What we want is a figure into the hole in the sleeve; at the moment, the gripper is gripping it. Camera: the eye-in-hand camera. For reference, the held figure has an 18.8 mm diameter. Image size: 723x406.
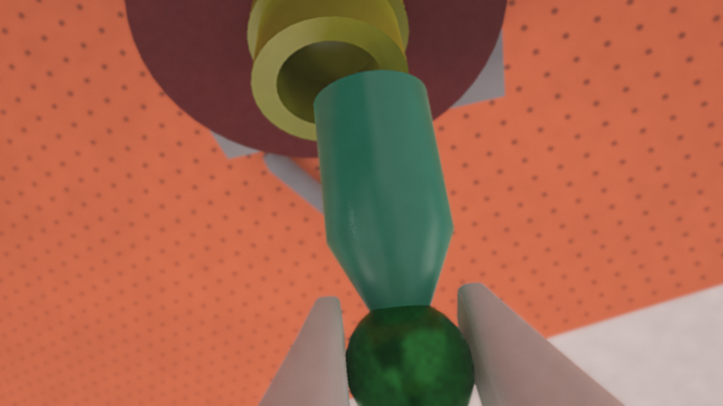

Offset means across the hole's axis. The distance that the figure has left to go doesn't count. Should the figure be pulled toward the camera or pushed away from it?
pushed

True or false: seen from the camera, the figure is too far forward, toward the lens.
True

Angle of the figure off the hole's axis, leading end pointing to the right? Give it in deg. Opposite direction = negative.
-2

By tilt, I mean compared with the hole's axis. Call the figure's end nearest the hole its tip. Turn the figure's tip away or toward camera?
away

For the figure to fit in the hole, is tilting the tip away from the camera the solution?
Yes

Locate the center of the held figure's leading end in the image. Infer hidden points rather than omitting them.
(369, 99)

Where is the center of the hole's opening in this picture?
(329, 86)

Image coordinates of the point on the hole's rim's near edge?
(324, 40)

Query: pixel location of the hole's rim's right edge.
(383, 81)

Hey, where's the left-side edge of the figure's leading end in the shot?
(316, 105)

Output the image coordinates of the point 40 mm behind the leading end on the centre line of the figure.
(407, 358)

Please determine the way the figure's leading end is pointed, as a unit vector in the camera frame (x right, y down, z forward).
[-0.08, -0.91, 0.40]

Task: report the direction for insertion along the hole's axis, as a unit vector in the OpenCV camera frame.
[0.00, -0.71, 0.70]

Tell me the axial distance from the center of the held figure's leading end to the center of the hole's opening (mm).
5.5 mm

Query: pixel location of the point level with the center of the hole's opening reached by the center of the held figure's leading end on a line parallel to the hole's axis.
(366, 78)

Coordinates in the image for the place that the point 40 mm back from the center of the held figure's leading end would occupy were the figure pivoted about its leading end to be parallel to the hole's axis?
(400, 334)
